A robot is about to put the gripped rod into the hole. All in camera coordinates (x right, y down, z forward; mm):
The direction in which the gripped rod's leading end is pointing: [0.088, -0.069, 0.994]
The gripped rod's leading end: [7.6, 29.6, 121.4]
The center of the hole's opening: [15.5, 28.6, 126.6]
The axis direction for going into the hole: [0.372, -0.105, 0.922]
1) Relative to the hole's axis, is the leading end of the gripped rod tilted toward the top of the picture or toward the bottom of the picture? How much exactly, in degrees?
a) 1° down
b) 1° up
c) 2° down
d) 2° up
c
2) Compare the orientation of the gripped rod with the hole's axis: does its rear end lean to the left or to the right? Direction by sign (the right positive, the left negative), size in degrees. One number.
17
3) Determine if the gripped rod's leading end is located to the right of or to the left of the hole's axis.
Left
